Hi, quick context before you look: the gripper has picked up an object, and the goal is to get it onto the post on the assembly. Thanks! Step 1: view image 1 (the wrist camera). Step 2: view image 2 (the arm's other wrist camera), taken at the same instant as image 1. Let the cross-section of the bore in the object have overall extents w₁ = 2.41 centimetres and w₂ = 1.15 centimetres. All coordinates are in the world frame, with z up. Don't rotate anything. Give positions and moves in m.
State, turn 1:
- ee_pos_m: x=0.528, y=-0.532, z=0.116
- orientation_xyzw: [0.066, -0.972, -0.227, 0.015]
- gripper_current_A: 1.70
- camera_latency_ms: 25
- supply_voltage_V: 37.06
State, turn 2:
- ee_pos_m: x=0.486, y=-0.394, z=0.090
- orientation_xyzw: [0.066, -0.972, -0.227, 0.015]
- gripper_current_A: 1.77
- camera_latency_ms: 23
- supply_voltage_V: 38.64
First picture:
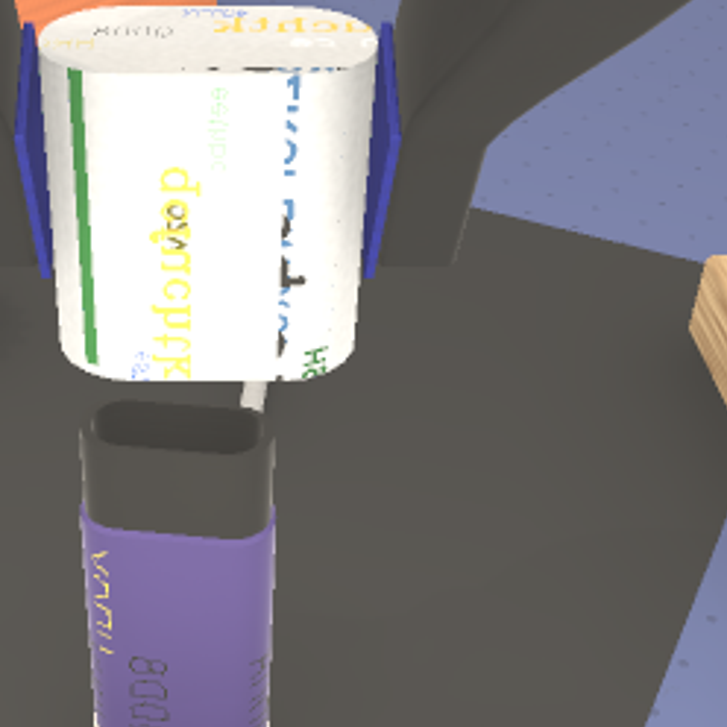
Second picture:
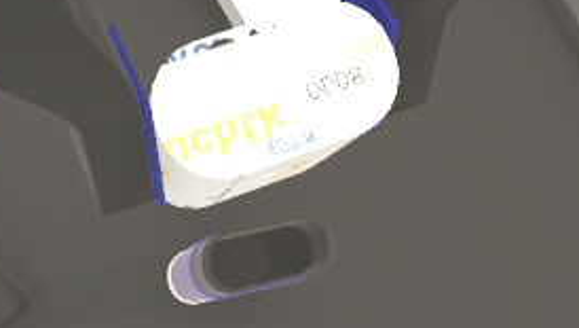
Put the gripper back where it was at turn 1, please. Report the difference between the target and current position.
x=0.042, y=-0.138, z=0.026

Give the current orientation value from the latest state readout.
[0.066, -0.972, -0.227, 0.015]

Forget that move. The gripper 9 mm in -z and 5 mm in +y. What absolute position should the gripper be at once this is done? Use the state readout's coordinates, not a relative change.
x=0.486, y=-0.389, z=0.081
